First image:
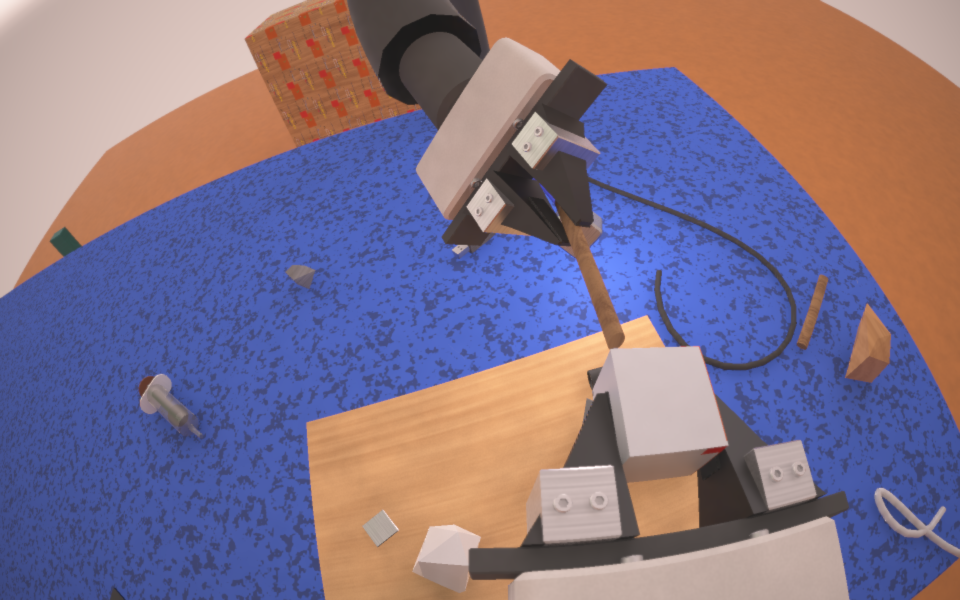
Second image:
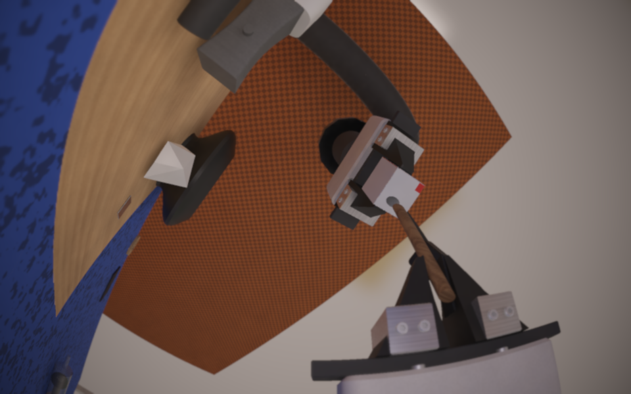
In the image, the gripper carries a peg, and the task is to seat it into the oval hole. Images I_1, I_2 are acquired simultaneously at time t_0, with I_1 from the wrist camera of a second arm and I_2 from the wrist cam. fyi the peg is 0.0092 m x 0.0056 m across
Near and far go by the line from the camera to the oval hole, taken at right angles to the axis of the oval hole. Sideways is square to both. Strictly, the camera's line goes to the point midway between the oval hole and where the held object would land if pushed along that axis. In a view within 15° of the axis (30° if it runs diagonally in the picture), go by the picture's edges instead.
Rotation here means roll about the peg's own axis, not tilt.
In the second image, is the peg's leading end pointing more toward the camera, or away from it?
Away
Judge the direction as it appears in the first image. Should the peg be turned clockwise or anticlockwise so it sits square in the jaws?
Clockwise
